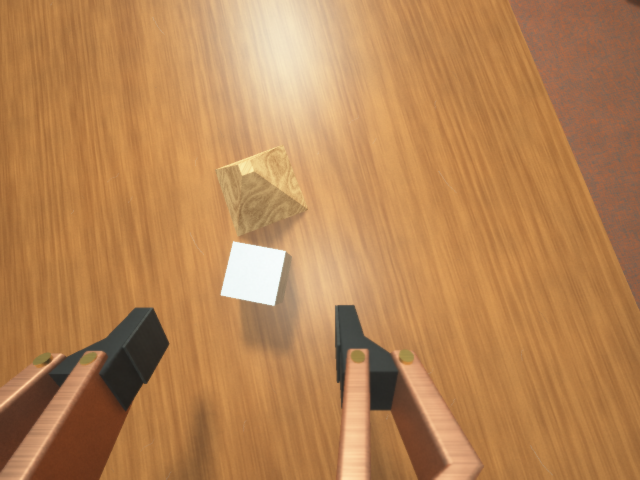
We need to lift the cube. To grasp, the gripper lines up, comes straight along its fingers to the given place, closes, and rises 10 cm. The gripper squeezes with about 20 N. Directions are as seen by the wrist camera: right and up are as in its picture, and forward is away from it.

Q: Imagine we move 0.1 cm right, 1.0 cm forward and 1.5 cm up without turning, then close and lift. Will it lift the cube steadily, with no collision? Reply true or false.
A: false
